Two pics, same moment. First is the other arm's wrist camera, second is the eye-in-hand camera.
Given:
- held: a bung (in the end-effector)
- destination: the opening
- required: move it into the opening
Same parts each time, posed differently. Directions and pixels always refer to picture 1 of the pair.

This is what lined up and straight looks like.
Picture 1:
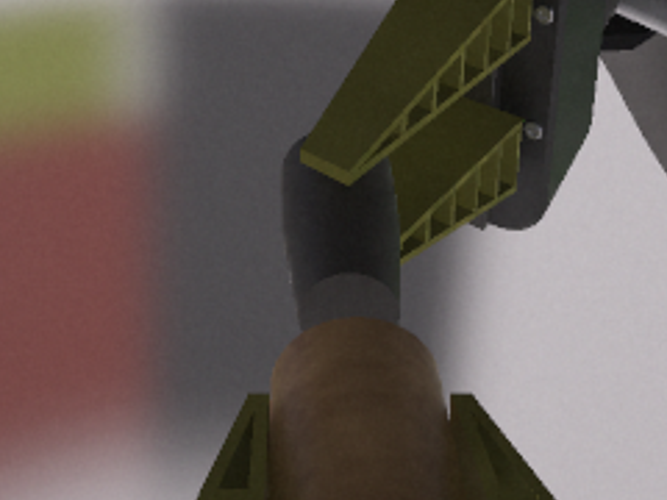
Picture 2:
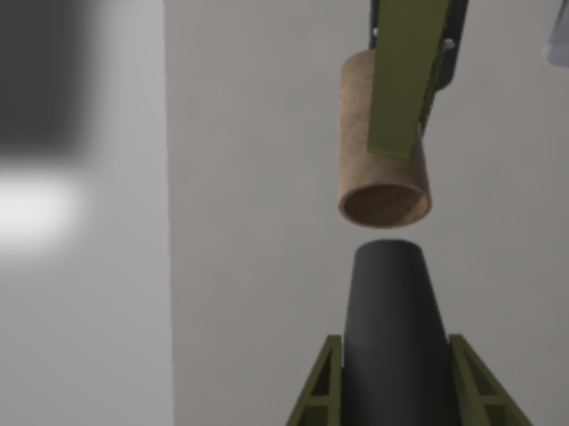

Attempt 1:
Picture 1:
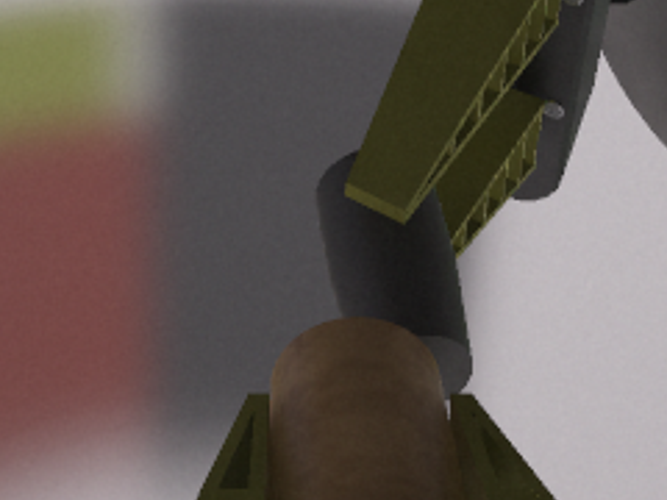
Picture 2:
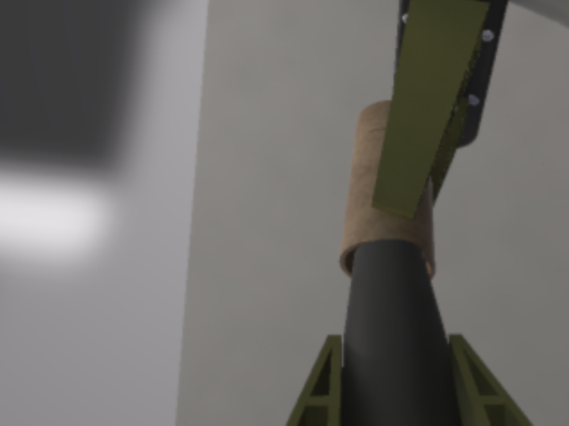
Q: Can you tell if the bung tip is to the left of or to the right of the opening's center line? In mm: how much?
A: right, 9.4 mm
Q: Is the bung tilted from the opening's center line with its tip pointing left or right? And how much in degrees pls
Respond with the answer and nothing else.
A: right, 4°

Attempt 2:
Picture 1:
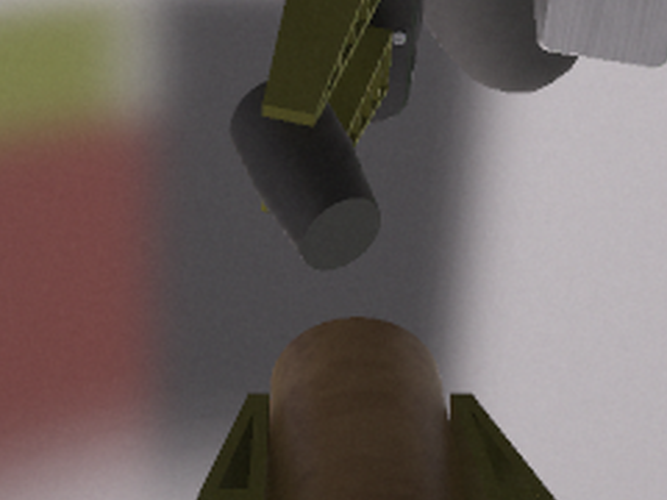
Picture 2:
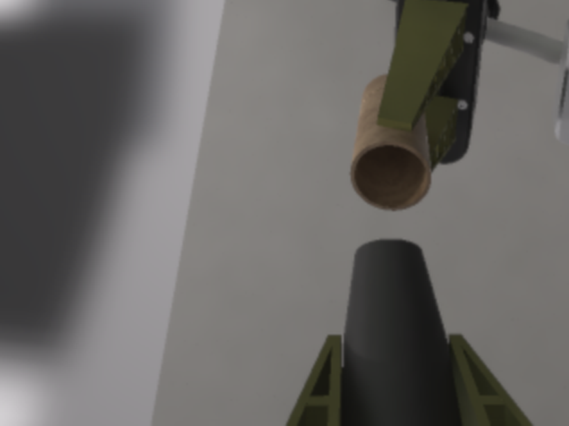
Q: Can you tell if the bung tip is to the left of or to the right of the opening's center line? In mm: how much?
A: right, 0.1 mm
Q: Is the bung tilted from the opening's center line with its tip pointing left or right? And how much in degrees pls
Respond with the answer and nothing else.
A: right, 21°
